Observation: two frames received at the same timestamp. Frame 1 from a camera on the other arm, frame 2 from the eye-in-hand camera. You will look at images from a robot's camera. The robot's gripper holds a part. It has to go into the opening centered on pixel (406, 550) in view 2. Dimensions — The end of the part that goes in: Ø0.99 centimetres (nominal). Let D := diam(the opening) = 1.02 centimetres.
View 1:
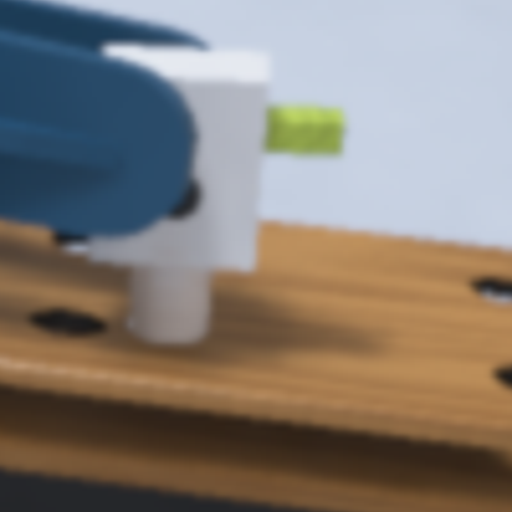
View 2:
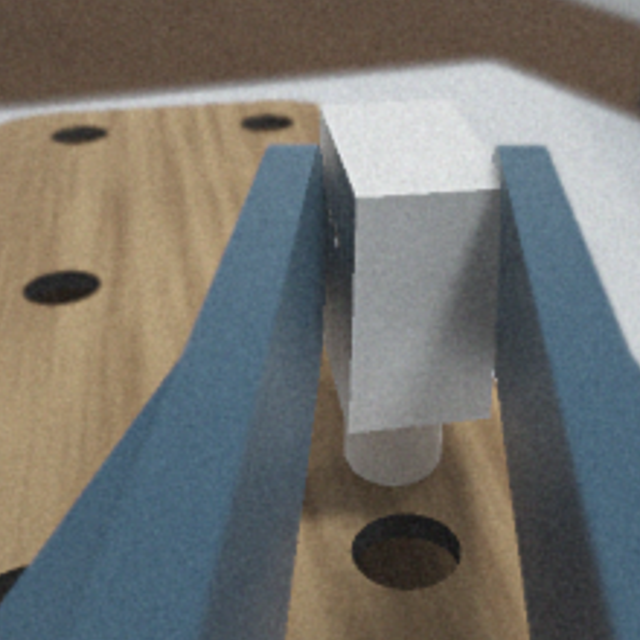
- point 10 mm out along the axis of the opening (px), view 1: (76, 249)
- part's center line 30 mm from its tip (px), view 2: (405, 191)
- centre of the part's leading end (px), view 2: (392, 453)
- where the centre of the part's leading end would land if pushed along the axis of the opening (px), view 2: (392, 463)
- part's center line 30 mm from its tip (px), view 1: (182, 102)
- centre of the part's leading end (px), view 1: (167, 330)
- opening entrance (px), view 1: (67, 322)
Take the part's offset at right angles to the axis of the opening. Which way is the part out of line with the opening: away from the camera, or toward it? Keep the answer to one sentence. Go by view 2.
It is out of line away from the camera.
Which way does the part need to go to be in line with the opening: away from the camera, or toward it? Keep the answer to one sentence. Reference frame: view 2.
It needs to go toward the camera.
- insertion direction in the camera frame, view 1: [-0.06, 0.92, 0.38]
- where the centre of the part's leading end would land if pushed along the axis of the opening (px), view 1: (166, 338)
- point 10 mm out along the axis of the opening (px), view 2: (407, 457)
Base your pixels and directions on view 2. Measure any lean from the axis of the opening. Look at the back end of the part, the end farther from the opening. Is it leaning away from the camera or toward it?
Toward it
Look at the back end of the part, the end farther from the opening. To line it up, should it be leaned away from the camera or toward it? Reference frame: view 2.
Away
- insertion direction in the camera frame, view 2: [-0.01, 0.96, 0.29]
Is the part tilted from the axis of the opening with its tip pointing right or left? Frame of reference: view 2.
left
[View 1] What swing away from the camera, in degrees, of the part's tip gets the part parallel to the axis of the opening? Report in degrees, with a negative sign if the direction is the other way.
-1
